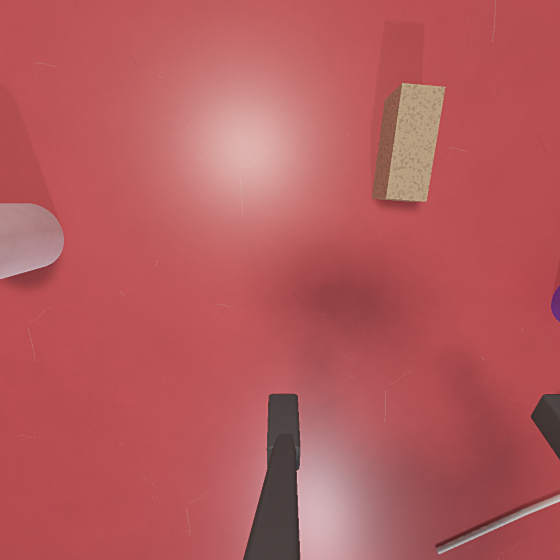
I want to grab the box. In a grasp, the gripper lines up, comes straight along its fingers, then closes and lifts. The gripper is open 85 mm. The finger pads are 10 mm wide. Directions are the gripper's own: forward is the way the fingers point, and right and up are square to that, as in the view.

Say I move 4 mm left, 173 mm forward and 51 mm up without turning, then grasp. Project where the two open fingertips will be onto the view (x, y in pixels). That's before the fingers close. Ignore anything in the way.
[283, 147] and [407, 147]

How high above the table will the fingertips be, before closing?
24 mm

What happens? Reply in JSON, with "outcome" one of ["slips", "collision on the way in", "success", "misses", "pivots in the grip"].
{"outcome": "collision on the way in"}
